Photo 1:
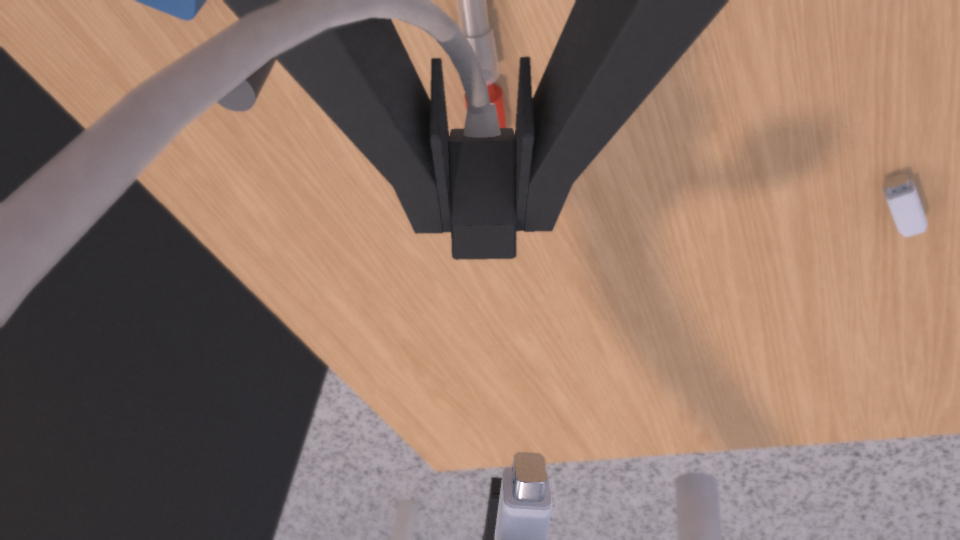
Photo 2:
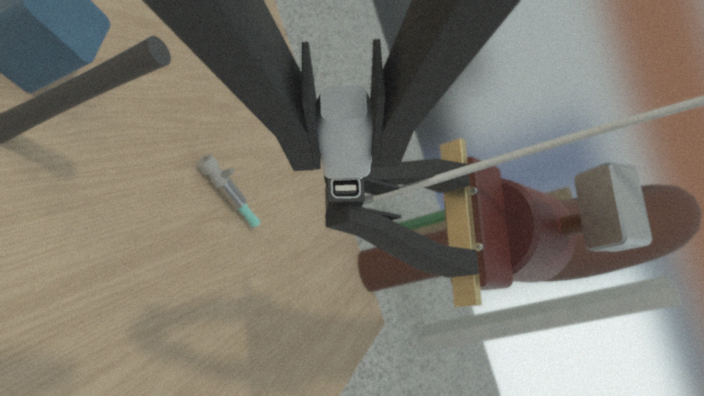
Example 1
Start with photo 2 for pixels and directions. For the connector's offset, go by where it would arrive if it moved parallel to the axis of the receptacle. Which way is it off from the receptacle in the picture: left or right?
Left
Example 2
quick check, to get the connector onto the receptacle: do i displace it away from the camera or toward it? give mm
away from the camera, 11.4 mm
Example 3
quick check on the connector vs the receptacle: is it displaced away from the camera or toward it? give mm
toward the camera, 11.4 mm
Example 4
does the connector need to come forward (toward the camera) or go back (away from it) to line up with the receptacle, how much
back, 11.4 mm
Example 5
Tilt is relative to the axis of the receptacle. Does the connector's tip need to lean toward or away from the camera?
It needs to lean away from the camera.
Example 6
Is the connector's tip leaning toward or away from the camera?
It's leaning toward the camera.
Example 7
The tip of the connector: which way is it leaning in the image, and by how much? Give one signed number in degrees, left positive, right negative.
-6.6°
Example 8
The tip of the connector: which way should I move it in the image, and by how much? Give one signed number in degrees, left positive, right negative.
6.6°
